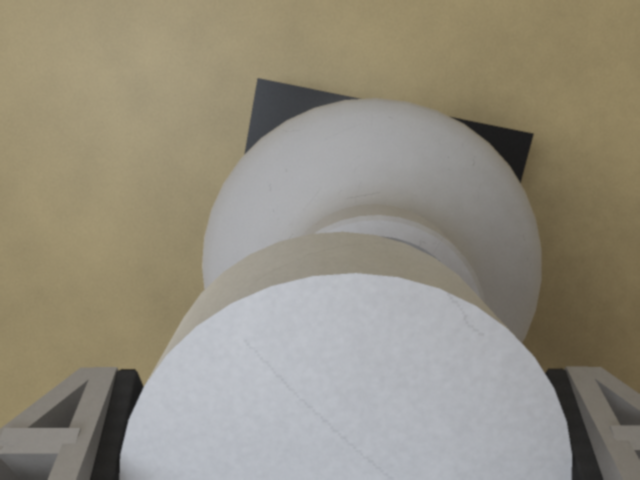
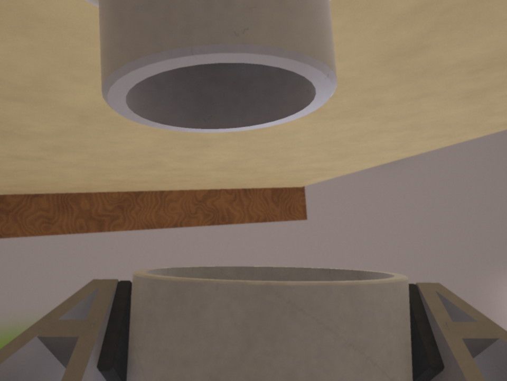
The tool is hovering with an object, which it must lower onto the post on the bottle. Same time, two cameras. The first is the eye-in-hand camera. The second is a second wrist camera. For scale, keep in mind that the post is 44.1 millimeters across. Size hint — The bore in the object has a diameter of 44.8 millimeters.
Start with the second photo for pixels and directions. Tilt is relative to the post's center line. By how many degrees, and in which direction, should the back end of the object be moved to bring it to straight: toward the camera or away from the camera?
3°, away from the camera
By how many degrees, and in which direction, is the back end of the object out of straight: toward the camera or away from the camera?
3°, toward the camera
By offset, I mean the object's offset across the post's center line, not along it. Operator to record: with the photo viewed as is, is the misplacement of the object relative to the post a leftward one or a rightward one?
Rightward
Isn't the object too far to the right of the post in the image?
Yes
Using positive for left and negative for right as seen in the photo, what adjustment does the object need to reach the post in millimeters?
+7 mm
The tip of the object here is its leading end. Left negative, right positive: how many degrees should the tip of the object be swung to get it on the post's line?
-5°
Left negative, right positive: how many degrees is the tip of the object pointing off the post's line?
5°
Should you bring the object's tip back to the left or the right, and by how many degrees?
The left, 5°
